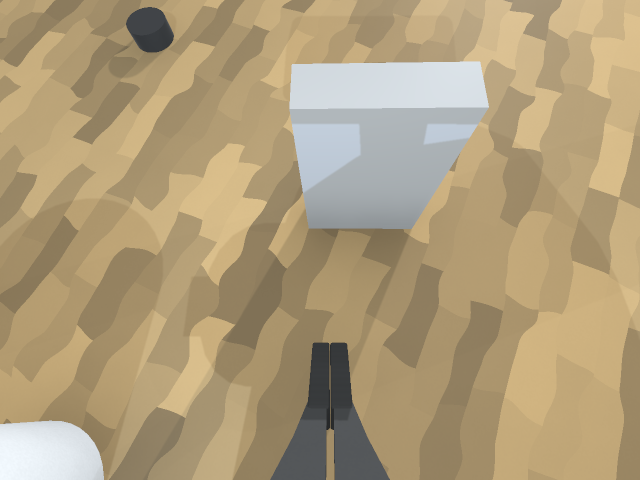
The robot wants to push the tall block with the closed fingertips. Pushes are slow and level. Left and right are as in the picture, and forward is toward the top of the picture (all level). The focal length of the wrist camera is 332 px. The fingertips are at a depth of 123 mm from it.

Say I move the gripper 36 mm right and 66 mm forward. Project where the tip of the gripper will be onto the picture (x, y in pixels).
(410, 192)

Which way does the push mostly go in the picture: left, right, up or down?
up

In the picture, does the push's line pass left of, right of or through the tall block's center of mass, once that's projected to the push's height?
Right of it

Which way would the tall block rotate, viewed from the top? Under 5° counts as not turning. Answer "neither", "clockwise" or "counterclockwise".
counterclockwise

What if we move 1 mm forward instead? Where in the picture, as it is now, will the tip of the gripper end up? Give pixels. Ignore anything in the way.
(329, 348)
